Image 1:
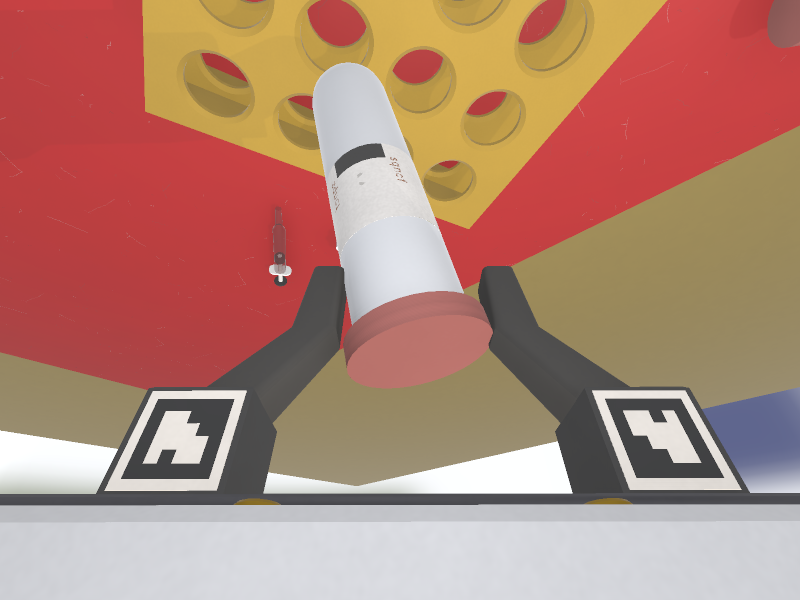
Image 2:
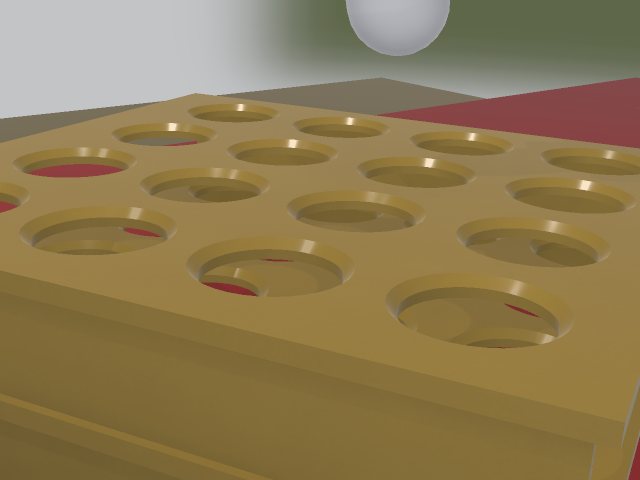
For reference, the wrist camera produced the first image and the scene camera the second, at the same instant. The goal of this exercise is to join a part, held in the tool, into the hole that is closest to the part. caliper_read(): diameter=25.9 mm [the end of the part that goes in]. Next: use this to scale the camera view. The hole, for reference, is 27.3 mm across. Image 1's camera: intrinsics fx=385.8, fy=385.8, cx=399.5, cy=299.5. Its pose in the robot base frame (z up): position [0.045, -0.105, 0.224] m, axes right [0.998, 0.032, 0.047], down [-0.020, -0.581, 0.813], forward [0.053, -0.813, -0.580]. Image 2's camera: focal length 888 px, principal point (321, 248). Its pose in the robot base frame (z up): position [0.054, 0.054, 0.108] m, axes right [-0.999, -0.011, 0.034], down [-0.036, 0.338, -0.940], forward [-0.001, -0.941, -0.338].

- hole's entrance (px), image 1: (334, 41)
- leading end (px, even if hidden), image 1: (345, 87)
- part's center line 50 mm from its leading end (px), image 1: (369, 174)
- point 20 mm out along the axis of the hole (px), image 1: (331, 64)
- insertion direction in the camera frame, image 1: [-0.05, -0.81, 0.58]
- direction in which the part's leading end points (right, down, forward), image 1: [-0.22, -0.81, 0.55]
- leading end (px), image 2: (403, 54)
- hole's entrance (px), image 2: (416, 171)
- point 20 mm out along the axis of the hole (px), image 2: (421, 95)
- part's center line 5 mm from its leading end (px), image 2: (401, 34)
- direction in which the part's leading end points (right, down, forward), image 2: [0.14, 0.94, 0.31]
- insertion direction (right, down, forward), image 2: [-0.03, 0.94, 0.34]
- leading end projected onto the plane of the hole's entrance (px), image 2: (396, 167)
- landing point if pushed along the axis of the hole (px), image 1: (347, 51)

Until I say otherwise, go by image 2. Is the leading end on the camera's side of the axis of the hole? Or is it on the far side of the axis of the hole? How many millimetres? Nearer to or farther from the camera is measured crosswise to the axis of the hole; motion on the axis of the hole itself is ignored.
far side, 3.0 mm

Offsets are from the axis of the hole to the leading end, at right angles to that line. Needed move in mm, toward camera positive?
3.0 mm

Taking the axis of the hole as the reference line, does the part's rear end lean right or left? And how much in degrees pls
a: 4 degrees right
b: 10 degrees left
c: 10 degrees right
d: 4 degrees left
b

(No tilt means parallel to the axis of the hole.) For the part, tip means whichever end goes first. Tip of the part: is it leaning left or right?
Right.
